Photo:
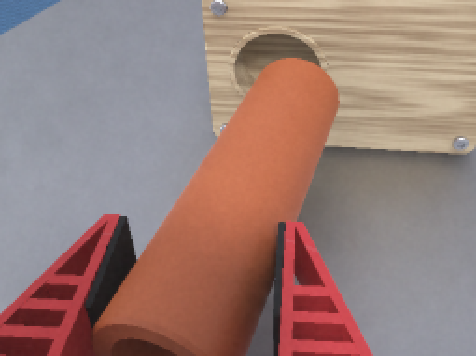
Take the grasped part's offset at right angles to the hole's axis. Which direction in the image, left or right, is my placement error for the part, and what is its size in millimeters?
Right, 7 mm

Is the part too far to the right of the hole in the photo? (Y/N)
Y

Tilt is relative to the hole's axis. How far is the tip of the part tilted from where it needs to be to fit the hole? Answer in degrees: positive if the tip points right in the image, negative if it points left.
+12°

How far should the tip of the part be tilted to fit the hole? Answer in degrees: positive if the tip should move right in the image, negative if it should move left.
-12°
